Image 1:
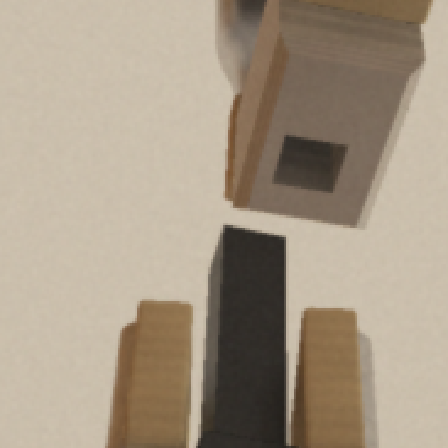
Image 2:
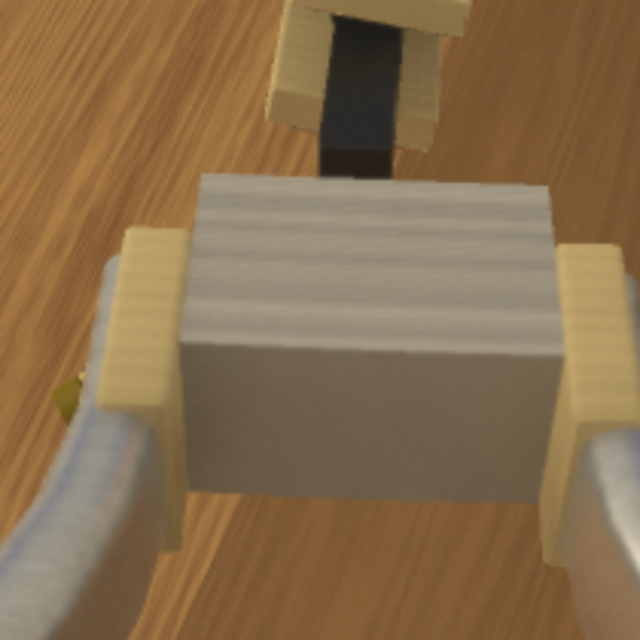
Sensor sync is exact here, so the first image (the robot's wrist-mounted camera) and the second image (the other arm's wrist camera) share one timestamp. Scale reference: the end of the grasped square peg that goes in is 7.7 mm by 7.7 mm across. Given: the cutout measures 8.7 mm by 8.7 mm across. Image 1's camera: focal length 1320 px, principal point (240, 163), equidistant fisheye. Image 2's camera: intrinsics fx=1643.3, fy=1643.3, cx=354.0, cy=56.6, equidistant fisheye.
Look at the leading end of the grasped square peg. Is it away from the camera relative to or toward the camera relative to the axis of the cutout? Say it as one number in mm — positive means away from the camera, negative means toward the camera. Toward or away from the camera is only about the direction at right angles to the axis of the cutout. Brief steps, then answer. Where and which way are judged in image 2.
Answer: Image 2: tip at (354, 174), cutout at (331, 253)
Image 1: tip at (247, 252), cutout at (309, 164)
Let g be the gap along the axis, d the offset away from image 2's camera, and s the offset to the right in image 2
s ≈ 2.0 mm
In image 2 it looks 8.6 mm out along the axis: 0.69 g - 0.72 d + 0.01 s = 8.6
In image 1 it looks -7.8 mm across the axis (right is positive): -0.97 d + 0.25 s = -7.8
Solving: g = 21.4 mm, d = 8.6 mm
Answer: 8.6

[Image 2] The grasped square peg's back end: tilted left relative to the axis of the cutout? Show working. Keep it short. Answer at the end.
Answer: Tip at (354, 174)
20 mm back along its center line: (366, 62)
If it were straight, that would be at (357, 61)
The difference has a component of 8.8 px right
At about 8.57 px/mm, that's 8.8 / 8.57 = 1.0 mm
Its back end leans asin(1.0 / 20) = 3° that way, so its tip points left
Answer: No

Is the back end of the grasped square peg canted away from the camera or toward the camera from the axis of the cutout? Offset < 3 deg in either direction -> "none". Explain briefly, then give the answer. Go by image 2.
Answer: Tip at (354, 174)
20 mm back along its center line: (366, 62)
If it were straight, that would be at (357, 61)
The difference has a component of 0.2 px away from the camera
At about 6.83 px/mm, that's 0.2 / 6.83 = 0.0 mm
Its back end leans asin(0.0 / 20) = 0° that way
Answer: none

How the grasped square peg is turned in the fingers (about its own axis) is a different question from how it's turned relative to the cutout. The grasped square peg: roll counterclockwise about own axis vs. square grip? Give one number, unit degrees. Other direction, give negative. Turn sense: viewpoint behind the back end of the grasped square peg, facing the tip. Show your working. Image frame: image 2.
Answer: Across its tip, its midline runs from (318, 173) to (390, 175)
Square in the fingers, that would run from (319, 167) to (389, 181)
So it's rolled about 12° clockwise
Answer: -12

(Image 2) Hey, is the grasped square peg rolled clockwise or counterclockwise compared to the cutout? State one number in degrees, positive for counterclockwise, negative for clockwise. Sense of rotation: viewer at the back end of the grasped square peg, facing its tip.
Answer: -3
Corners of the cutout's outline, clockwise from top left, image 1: (285, 134), (348, 145), (332, 193), (271, 182)
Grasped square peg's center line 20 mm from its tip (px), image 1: (244, 370)
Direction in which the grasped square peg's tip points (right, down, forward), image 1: [0.02, -0.60, 0.80]
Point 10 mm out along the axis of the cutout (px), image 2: (334, 183)
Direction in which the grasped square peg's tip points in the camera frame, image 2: [-0.07, 0.60, -0.80]
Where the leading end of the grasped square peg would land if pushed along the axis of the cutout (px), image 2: (350, 317)
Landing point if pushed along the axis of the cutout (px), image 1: (251, 142)

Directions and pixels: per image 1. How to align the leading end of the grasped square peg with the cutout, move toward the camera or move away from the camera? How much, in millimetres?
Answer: 3.8 mm away

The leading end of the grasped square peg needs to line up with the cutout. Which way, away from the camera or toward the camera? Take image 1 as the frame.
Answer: Away

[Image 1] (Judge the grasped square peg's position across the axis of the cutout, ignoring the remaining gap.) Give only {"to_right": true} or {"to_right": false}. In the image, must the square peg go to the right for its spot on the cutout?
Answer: {"to_right": true}

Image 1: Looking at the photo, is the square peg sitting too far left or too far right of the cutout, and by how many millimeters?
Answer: Too far left, 7.9 mm
